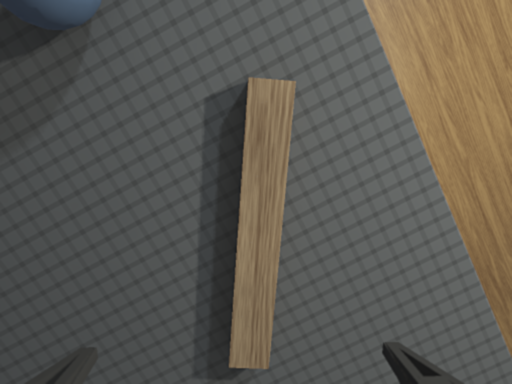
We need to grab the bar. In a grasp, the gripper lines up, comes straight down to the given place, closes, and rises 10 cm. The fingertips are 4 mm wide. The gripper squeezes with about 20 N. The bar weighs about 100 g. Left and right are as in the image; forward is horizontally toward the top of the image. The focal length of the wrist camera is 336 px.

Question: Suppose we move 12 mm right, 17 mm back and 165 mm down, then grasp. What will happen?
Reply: It's held firmly, and lifts cleanly.

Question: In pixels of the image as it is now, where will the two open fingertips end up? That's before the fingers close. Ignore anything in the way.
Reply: [200, 234] and [312, 233]

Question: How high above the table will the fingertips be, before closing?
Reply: 12 mm

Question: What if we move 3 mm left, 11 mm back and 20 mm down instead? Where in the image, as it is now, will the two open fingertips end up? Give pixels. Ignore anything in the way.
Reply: [114, 342] and [351, 338]

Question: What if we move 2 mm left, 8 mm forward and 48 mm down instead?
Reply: [135, 265] and [335, 263]

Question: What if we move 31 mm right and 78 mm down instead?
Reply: [215, 255] and [379, 254]
